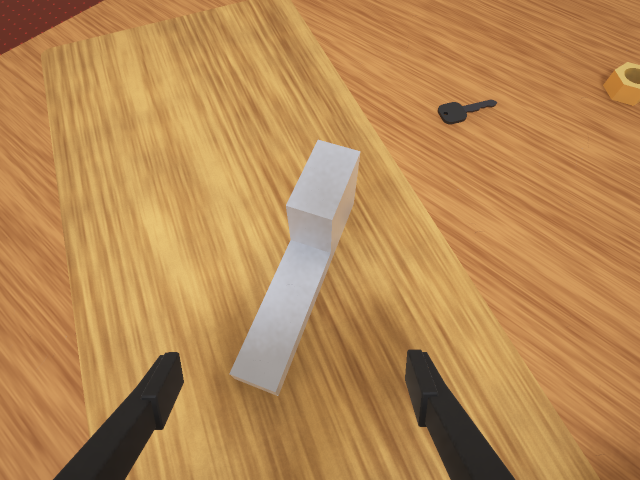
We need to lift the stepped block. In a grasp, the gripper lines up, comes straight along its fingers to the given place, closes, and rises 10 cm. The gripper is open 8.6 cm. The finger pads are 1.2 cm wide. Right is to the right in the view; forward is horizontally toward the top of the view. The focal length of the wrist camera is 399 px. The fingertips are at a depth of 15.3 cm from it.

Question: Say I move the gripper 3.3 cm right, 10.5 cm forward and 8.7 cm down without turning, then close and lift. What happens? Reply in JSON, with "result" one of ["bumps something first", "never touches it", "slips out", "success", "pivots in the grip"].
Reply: {"result": "bumps something first"}

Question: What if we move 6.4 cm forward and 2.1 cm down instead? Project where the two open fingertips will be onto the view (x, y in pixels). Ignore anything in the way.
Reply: (215, 245) and (385, 243)

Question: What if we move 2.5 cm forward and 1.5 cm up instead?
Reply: (181, 290) and (406, 288)

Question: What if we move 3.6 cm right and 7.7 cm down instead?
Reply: (288, 394) and (443, 392)

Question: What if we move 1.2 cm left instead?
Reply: (152, 367) and (375, 364)

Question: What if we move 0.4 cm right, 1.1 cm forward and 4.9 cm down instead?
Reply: (223, 362) and (393, 361)

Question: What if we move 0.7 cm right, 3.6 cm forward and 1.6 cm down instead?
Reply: (221, 293) and (406, 291)

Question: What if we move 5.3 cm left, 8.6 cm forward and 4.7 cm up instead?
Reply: (41, 112) and (266, 110)
